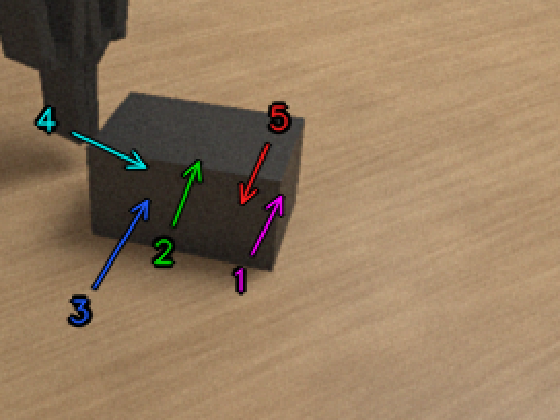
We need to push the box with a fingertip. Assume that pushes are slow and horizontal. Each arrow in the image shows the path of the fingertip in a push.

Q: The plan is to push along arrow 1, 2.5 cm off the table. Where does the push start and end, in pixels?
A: From [252, 254] to [281, 196]

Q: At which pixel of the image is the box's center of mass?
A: [197, 176]

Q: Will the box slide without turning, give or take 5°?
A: No
